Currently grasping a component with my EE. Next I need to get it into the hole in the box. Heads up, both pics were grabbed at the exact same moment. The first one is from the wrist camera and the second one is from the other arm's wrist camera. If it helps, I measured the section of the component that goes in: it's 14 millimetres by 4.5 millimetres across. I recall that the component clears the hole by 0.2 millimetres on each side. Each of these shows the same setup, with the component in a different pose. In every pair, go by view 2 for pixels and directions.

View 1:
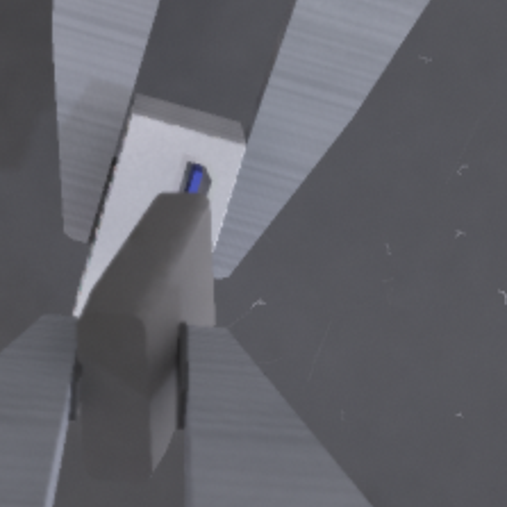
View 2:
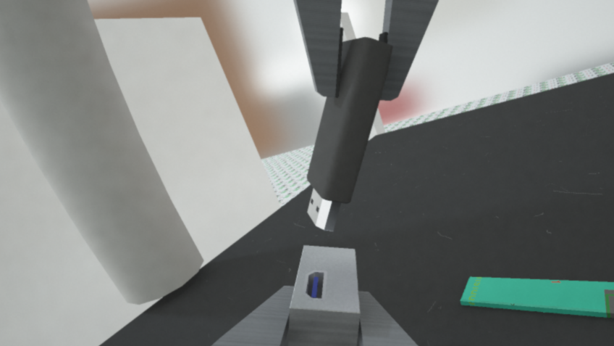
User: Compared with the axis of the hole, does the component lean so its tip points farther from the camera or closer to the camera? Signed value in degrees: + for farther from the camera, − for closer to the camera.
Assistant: -3

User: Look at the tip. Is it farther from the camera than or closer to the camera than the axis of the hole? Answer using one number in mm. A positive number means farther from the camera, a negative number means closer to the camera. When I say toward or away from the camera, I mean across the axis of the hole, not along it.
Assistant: -2.4

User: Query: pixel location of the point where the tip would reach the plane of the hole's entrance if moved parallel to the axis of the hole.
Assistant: (314, 288)

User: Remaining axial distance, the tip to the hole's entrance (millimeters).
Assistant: 22.5 mm

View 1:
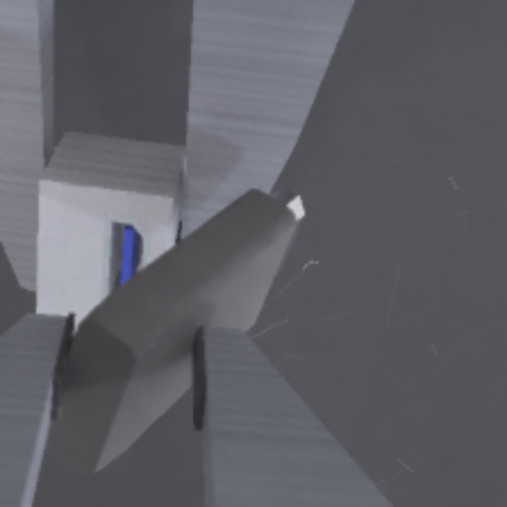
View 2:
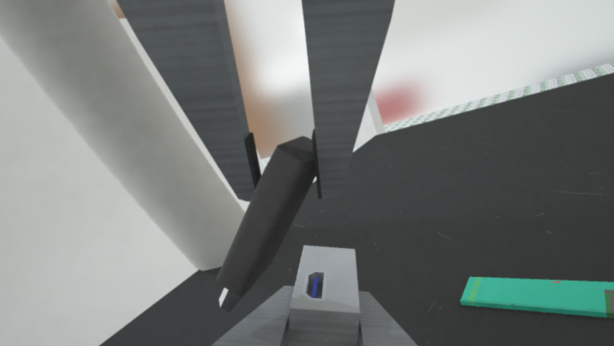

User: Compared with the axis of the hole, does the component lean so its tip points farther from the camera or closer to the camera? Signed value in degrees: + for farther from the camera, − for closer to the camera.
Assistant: 9

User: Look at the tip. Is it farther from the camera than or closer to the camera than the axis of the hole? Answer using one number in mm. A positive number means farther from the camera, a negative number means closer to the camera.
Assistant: -5.9

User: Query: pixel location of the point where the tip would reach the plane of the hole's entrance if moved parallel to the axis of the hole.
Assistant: (235, 297)

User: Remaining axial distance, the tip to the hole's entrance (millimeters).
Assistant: 1.0 mm

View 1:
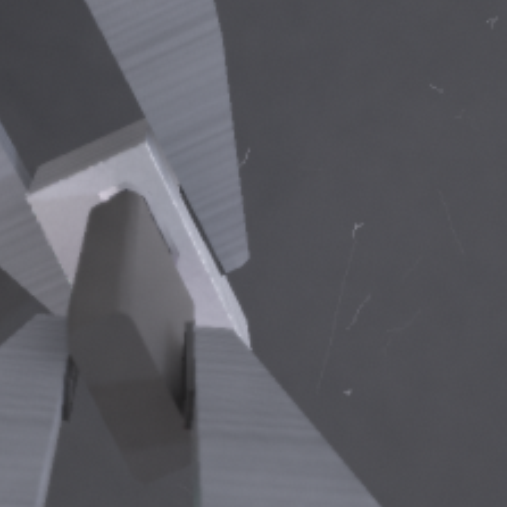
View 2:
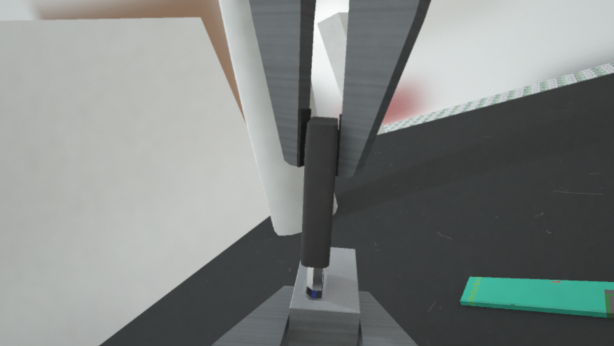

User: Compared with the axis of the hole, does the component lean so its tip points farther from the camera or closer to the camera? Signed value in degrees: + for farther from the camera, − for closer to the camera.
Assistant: 0

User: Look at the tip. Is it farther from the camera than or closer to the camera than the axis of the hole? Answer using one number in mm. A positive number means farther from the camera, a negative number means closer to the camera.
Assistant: 0.1

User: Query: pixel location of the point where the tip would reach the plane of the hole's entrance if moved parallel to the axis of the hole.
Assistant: (315, 284)

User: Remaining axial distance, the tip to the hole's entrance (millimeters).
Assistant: 2.2 mm
